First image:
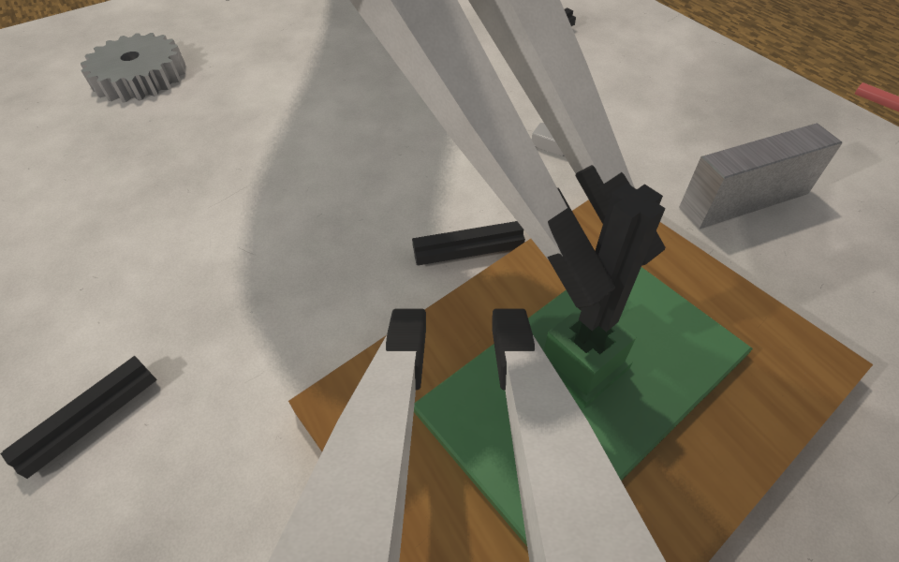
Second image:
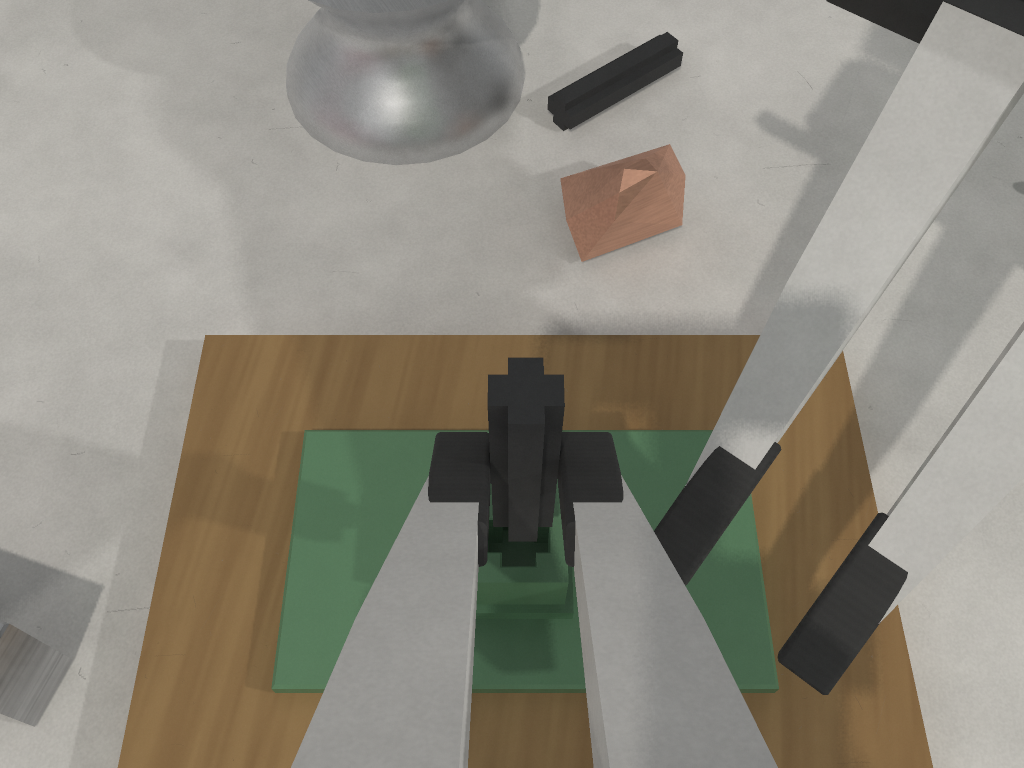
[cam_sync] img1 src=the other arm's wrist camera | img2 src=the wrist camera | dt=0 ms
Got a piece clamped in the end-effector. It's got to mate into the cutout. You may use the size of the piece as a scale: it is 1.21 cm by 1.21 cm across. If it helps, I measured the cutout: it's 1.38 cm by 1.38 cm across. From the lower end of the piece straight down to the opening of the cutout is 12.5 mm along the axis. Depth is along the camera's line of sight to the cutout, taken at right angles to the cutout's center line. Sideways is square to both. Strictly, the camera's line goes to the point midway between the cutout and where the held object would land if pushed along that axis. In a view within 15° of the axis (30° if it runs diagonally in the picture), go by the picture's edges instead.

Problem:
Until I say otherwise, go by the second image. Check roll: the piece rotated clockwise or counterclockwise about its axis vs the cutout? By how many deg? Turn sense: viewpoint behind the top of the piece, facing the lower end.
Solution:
0°

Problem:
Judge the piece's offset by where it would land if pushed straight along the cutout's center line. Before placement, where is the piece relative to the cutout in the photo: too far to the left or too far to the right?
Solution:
It's too far to the right.

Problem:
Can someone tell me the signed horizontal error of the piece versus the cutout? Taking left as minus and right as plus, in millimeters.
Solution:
+1 mm

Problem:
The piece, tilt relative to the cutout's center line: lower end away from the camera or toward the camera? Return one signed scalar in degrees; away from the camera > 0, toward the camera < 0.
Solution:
0
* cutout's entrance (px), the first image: (592, 334)
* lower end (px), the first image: (597, 315)
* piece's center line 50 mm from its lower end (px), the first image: (637, 203)
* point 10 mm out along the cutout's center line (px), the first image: (597, 318)
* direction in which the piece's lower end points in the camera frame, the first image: [0.01, 0.61, 0.79]
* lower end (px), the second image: (522, 513)
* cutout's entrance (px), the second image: (518, 535)
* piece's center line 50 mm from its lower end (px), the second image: (525, 393)
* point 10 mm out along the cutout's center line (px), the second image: (519, 518)
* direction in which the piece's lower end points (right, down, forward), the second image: [0.00, 0.51, 0.86]
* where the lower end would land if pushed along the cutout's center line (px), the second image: (522, 535)
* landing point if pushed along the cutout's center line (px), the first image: (590, 335)
